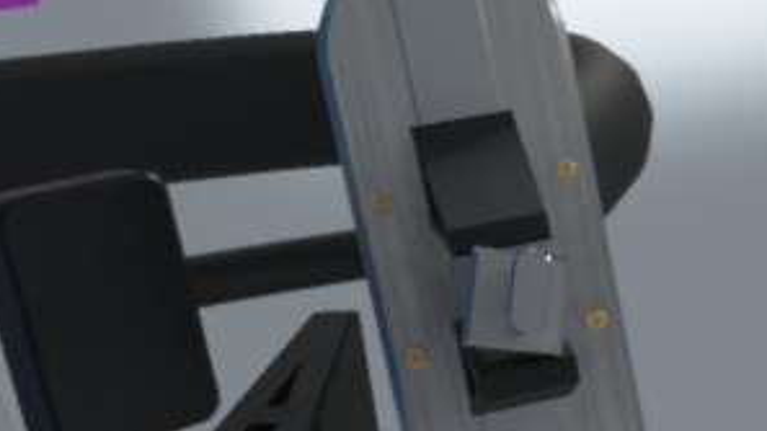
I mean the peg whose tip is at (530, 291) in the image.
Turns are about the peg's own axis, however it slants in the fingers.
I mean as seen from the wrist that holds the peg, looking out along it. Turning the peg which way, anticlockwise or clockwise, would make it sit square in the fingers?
Clockwise
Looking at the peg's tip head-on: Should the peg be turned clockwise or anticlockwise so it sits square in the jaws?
Anticlockwise
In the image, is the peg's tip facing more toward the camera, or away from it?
Toward
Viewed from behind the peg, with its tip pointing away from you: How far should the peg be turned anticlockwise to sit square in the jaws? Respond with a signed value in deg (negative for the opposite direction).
-18
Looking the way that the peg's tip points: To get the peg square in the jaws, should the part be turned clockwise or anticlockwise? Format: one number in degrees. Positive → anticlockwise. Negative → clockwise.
-18
